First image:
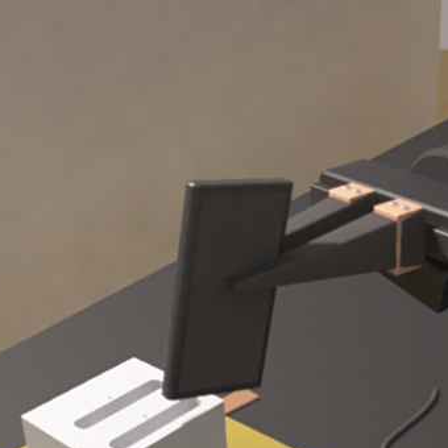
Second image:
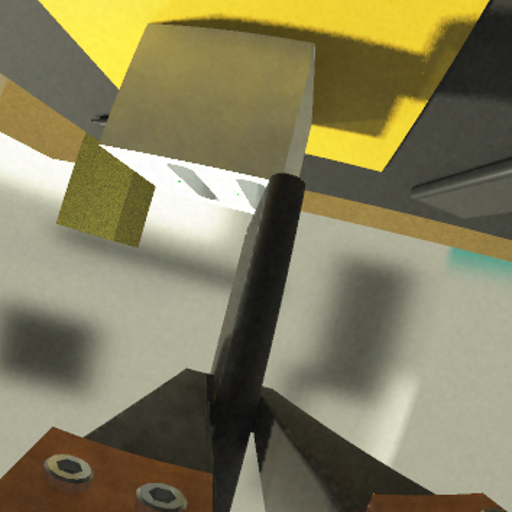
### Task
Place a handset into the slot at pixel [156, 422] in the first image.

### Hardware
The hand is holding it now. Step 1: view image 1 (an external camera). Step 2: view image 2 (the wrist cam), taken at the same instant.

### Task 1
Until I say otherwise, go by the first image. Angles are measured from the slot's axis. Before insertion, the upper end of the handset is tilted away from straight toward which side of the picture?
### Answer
Right

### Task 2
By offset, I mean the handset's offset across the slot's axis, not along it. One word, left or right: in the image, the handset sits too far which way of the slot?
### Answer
right

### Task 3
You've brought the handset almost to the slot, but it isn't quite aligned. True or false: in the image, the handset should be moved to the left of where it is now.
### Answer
True

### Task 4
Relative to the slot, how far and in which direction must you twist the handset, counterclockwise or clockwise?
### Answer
Twist it 13° counterclockwise.

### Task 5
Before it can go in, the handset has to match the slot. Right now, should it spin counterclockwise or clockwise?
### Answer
counterclockwise

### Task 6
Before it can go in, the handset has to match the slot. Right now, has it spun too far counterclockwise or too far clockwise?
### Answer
clockwise

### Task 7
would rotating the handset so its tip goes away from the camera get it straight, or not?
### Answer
yes

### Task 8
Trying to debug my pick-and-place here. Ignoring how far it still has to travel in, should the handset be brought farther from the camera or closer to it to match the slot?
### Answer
Closer

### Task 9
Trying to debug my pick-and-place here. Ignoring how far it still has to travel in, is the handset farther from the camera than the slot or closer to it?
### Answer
Farther
